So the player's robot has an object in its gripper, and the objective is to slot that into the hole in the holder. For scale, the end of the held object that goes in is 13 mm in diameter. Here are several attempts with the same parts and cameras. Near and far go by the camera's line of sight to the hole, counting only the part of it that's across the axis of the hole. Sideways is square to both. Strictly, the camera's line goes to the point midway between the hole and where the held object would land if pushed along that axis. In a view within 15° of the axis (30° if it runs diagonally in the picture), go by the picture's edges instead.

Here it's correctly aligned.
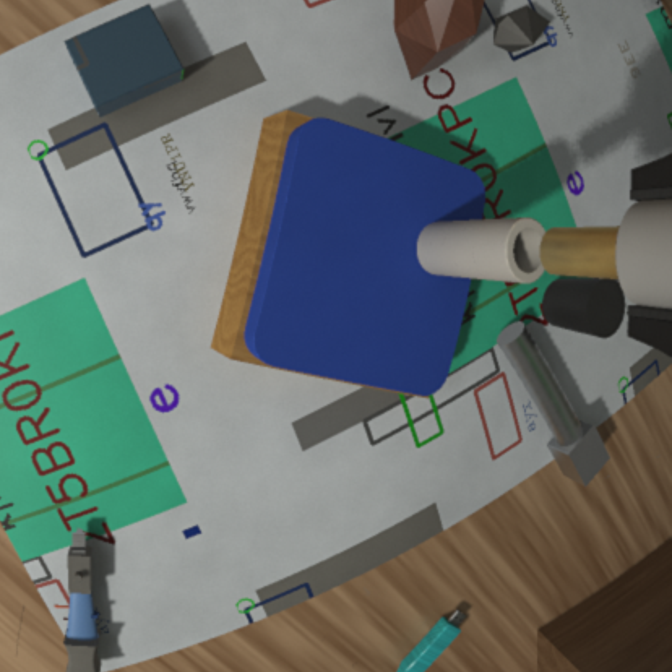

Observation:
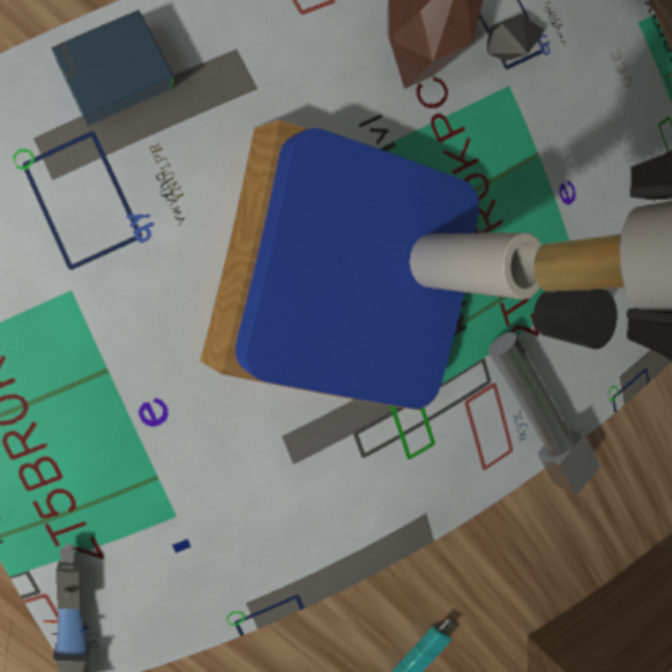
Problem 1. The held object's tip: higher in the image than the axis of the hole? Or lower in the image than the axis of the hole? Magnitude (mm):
lower, 0.1 mm
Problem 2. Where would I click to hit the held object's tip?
(547, 267)
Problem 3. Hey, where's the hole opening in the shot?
(525, 266)

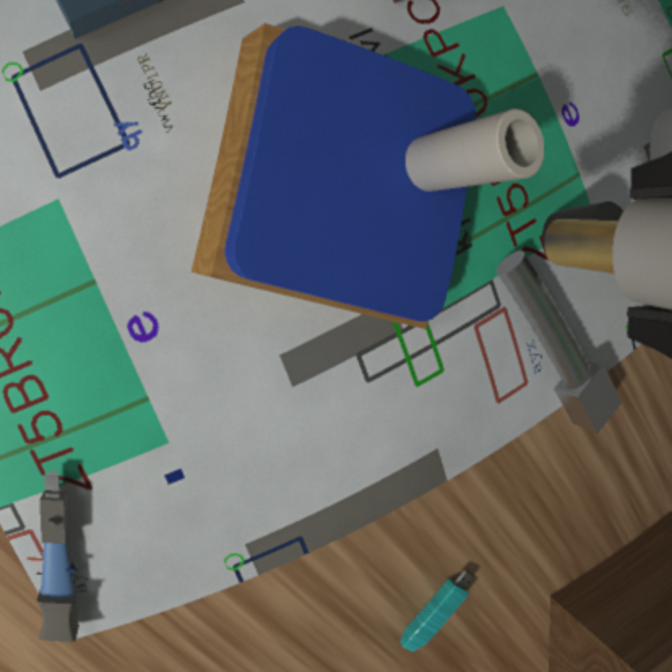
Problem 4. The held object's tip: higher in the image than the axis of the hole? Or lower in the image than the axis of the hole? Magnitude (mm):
lower, 28.2 mm
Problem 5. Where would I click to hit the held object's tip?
(560, 242)
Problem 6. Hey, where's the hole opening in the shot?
(521, 143)

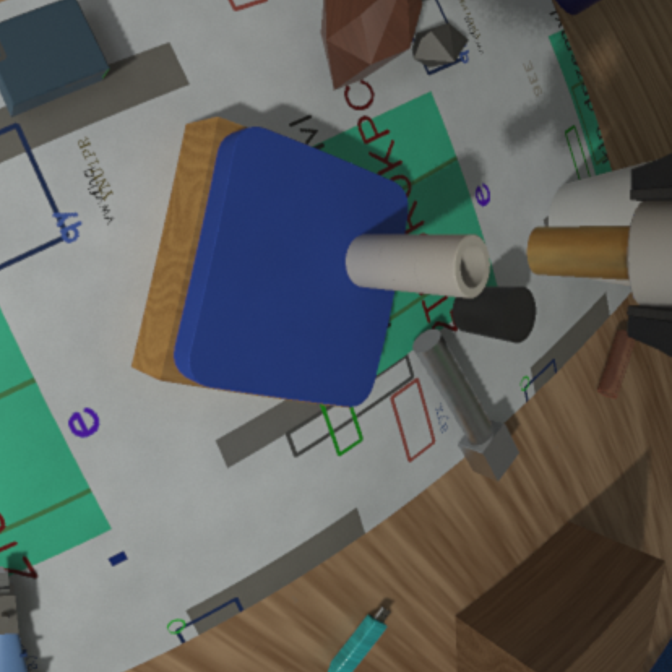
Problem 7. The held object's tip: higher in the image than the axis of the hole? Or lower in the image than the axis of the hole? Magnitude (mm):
higher, 5.1 mm
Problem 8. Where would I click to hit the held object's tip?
(538, 250)
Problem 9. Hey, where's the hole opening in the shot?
(473, 266)

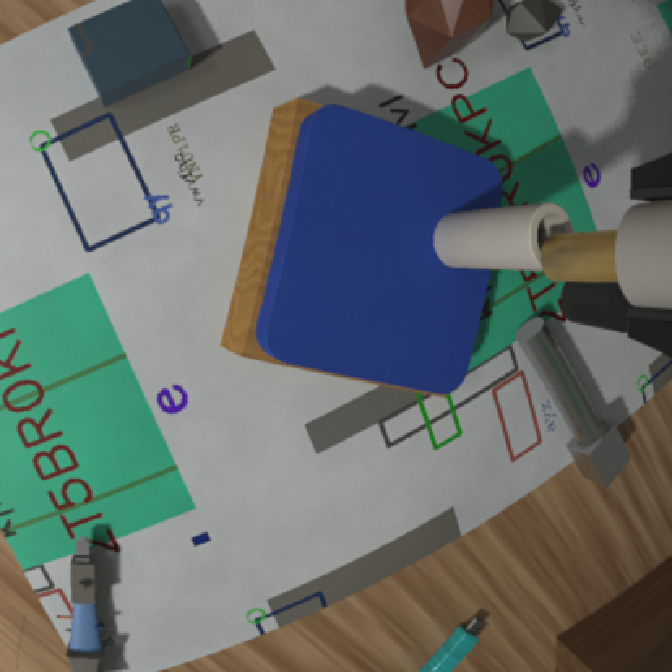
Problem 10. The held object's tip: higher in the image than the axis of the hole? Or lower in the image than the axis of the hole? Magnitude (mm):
lower, 5.8 mm
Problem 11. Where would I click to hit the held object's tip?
(556, 257)
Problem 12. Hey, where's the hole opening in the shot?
(552, 236)

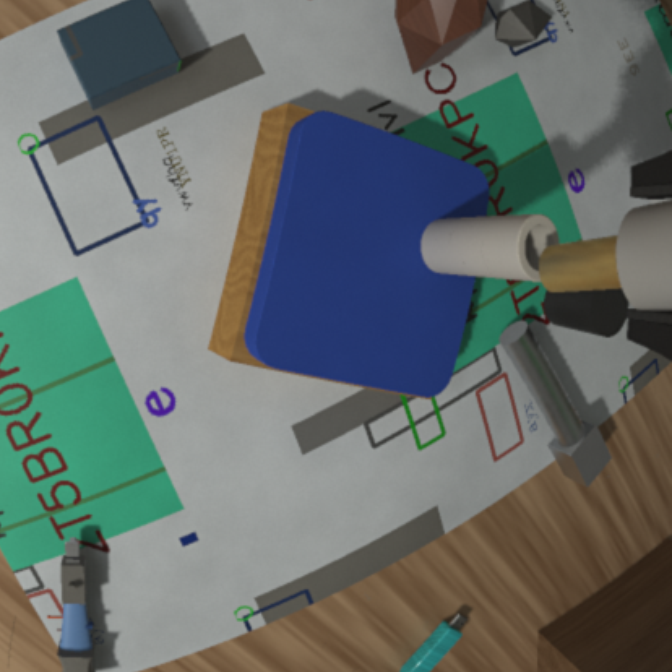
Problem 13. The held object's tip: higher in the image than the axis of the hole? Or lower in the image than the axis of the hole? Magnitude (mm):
lower, 5.7 mm
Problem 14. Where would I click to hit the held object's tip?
(553, 268)
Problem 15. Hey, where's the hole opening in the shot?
(539, 247)

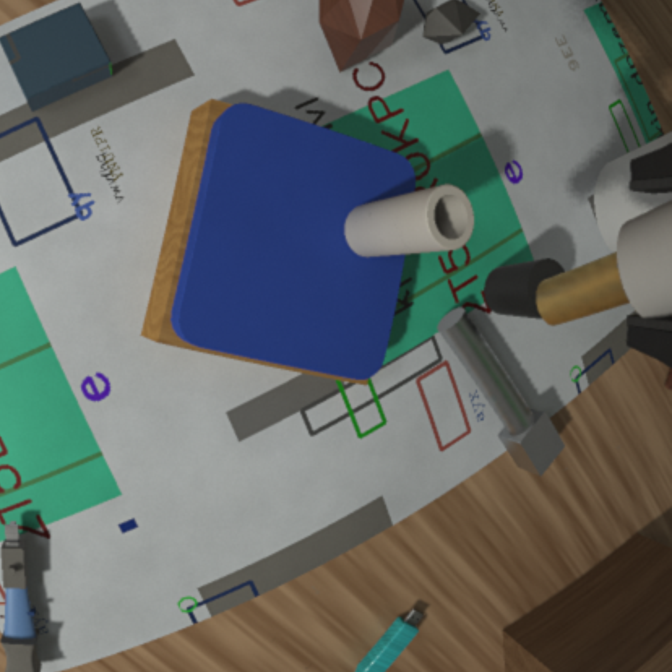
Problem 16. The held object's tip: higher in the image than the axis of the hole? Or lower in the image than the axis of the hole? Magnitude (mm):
lower, 25.7 mm
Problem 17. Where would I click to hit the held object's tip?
(550, 302)
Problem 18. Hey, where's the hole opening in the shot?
(451, 217)

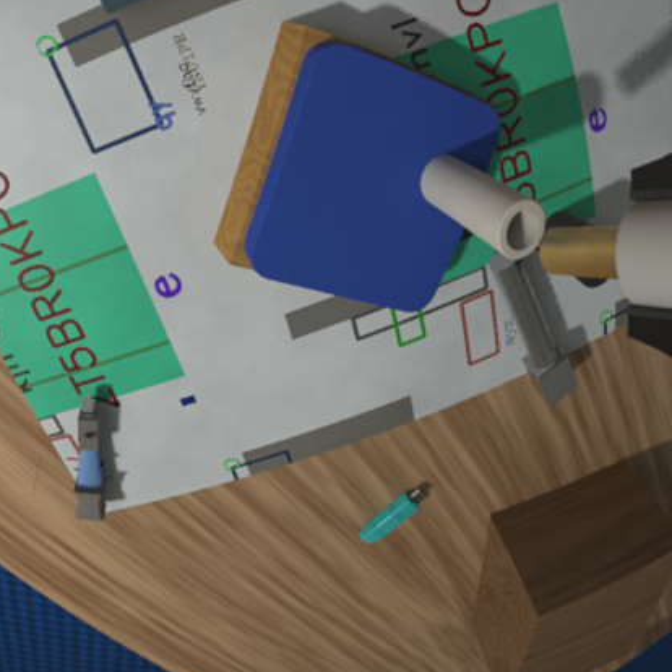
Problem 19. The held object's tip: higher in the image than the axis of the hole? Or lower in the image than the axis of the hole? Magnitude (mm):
higher, 0.1 mm
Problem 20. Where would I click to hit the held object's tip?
(554, 251)
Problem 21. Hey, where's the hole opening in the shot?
(522, 230)
